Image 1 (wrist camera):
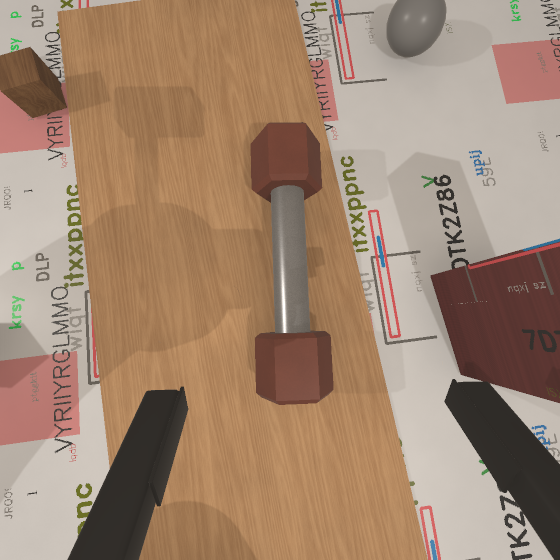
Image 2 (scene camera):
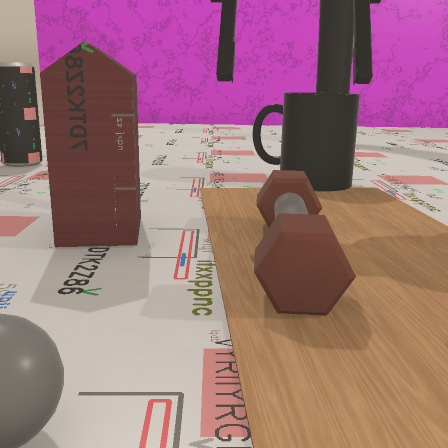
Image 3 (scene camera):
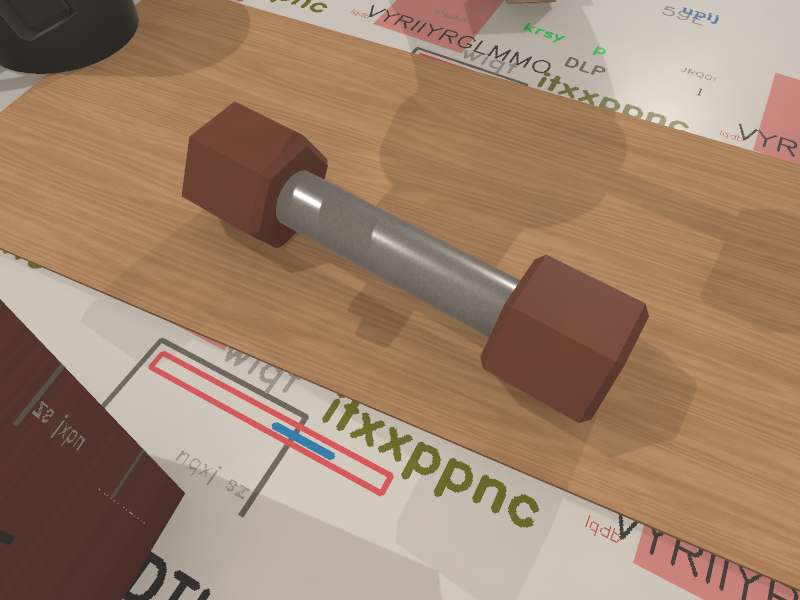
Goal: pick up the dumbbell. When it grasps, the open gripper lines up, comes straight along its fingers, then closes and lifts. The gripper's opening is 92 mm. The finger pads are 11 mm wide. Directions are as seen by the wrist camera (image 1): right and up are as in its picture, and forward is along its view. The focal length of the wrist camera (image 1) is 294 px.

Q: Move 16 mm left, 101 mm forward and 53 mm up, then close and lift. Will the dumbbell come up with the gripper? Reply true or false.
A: true

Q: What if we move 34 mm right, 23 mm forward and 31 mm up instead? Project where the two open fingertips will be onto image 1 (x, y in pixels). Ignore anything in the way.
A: [283, 301] and [495, 298]

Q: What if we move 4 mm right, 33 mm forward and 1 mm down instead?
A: [218, 370] and [415, 365]
